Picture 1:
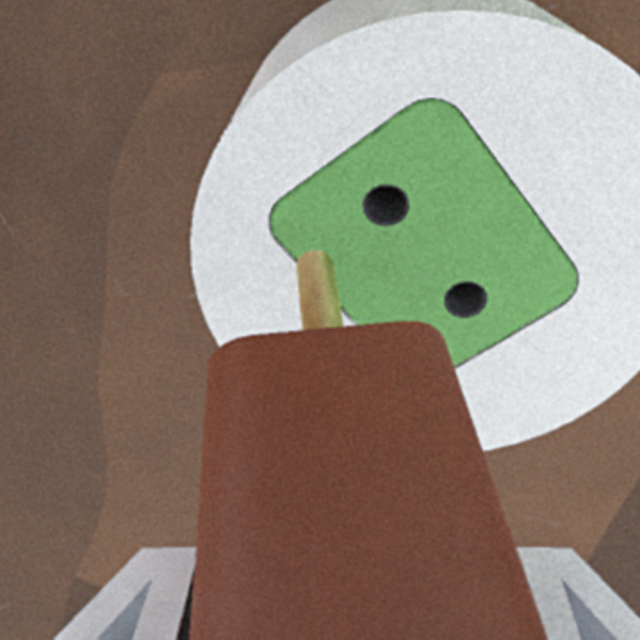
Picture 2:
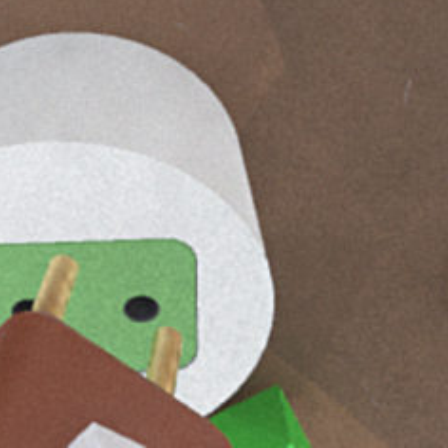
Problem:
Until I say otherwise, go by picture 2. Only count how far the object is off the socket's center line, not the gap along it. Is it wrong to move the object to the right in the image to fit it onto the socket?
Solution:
Yes
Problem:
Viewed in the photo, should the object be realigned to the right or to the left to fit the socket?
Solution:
Left
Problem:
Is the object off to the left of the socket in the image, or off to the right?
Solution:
It's off to the right.
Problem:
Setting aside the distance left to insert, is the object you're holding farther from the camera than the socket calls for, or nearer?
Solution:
Nearer
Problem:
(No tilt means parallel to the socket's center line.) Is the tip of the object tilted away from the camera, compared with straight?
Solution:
No
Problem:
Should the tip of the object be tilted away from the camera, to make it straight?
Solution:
Yes
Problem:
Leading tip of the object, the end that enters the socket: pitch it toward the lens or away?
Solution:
Away
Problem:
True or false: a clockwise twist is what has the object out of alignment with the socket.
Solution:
True
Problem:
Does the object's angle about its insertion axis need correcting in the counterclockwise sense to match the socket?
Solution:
Yes.
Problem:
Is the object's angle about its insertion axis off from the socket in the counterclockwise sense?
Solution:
No.
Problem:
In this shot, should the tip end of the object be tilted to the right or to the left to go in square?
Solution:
It should be tilted to the left.
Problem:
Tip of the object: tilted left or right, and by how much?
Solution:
Right by 11°
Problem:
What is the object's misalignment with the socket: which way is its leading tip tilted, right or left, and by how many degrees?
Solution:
Right, 11 degrees
